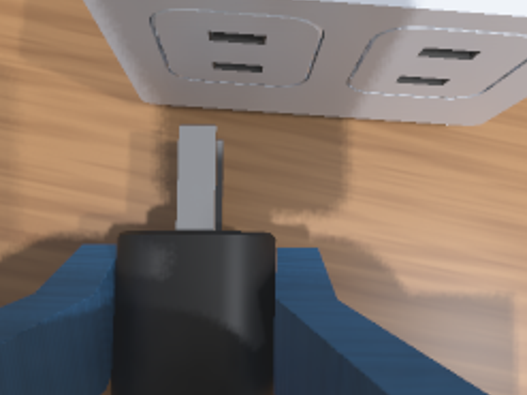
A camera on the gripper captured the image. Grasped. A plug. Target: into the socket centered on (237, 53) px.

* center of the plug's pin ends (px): (203, 132)
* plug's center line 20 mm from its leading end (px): (200, 243)
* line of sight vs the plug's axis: 78 degrees
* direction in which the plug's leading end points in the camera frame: [0.01, -0.99, 0.13]
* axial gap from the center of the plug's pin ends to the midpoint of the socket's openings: 9.0 mm
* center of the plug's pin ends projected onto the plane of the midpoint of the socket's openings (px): (206, 85)
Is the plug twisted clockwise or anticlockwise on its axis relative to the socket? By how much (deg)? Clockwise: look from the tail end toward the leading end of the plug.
4 degrees anticlockwise
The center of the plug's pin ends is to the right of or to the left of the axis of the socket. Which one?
left
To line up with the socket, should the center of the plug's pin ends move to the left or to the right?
right
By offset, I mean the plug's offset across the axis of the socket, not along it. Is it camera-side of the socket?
No.
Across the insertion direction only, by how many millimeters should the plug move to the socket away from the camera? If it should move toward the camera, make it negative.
-17.5 mm
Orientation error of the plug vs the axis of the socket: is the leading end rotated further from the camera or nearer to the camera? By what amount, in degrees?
1 degree nearer
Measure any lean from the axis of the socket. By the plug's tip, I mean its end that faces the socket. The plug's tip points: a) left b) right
a
